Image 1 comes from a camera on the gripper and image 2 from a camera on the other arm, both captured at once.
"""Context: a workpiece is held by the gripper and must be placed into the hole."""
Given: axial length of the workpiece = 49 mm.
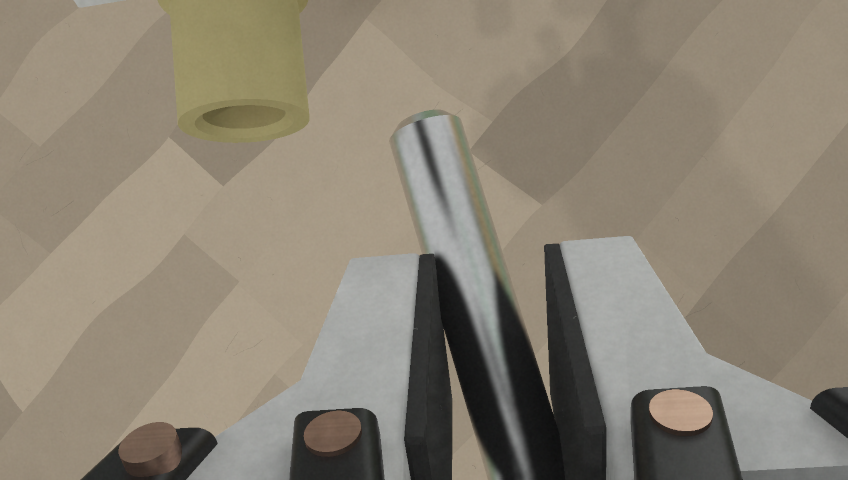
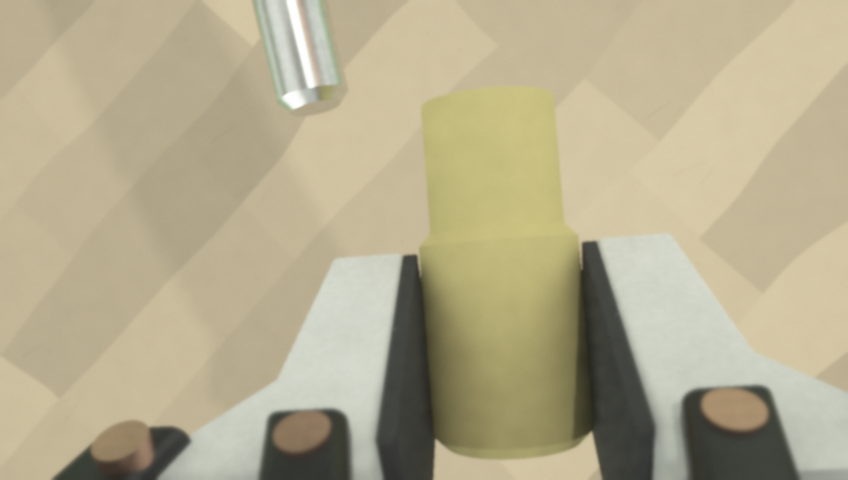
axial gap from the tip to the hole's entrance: 0.22 cm
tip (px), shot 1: (422, 121)
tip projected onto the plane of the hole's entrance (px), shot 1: (420, 105)
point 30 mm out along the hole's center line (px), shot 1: (265, 359)
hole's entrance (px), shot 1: (245, 122)
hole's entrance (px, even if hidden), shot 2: (486, 103)
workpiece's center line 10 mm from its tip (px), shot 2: (297, 34)
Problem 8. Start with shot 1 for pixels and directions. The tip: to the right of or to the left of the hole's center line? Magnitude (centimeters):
2.24 cm right
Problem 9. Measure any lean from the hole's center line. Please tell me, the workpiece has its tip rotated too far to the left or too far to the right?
Too far to the left.
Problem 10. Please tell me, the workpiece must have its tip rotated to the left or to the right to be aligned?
To the right.
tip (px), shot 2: (315, 108)
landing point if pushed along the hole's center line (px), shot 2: (316, 124)
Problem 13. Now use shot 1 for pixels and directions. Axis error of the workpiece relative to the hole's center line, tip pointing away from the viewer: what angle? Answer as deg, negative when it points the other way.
2
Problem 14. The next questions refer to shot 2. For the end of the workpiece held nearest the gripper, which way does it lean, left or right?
left
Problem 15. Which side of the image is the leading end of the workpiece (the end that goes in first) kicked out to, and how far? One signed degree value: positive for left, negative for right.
-9°
